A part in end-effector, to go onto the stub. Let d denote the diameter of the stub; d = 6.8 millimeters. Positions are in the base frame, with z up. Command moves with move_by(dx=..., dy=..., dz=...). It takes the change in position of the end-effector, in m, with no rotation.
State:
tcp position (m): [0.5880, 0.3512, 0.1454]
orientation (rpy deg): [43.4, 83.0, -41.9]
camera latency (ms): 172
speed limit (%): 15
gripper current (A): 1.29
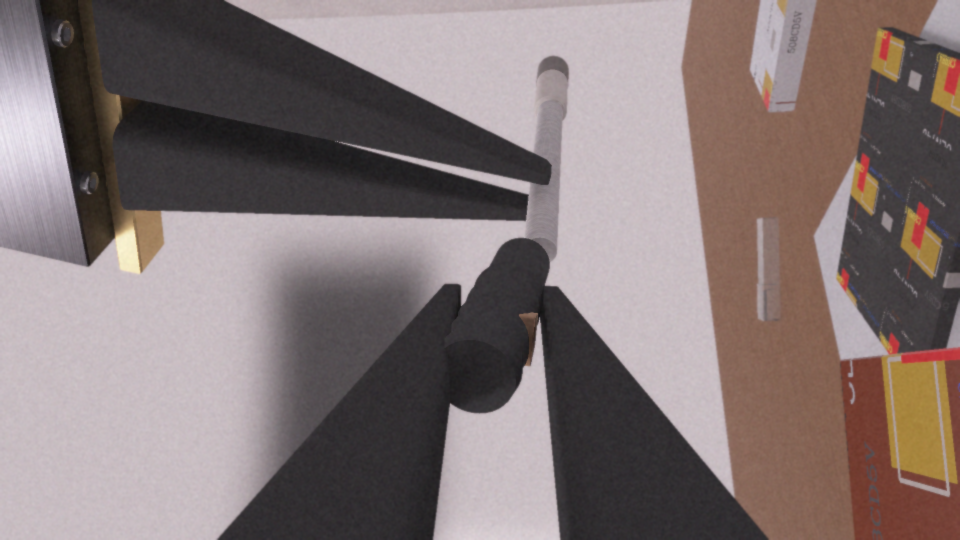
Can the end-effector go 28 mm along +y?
move_by(dx=0.0000, dy=0.0280, dz=0.0000)
